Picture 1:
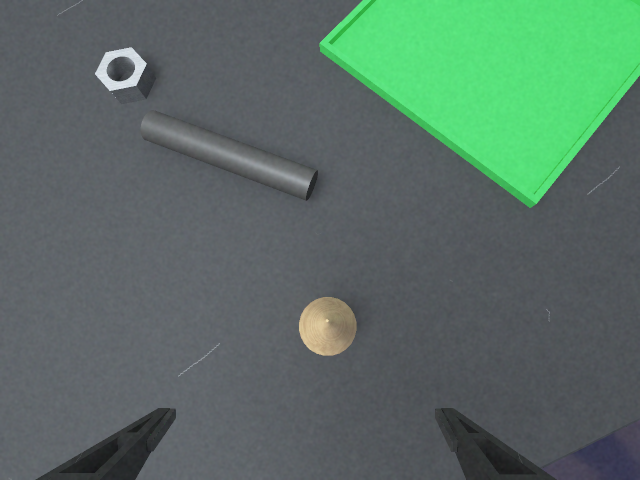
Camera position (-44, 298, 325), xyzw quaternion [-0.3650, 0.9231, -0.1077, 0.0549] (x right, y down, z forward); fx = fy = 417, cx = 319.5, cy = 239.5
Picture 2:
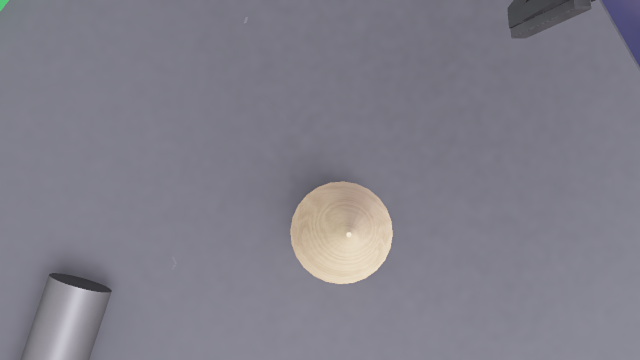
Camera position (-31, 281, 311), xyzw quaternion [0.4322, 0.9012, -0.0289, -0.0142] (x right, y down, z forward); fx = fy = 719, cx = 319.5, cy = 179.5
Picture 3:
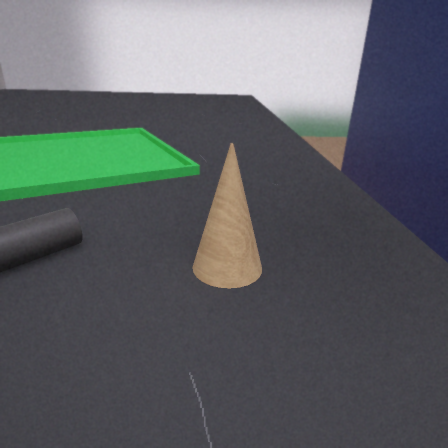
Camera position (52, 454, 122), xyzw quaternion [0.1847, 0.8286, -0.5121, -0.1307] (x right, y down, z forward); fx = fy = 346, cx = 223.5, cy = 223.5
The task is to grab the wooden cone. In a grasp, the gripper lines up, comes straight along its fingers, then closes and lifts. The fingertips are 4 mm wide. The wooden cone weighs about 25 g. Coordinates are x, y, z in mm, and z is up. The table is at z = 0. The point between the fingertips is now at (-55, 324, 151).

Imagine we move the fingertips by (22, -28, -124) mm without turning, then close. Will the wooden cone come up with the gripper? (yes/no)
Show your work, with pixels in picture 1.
Open fingertips: (248, 329) and (392, 328)
Their height above the table: 27 mm
Way in: clear.
The fingers overlap it by 22 mm from their tips.
Width at the pads: 29 mm
Once gripped, the pads press on it about 20° from head-on.
Weight: about 25 g
Center of mass: (327, 324)
The pads can hold that.
Answer: yes
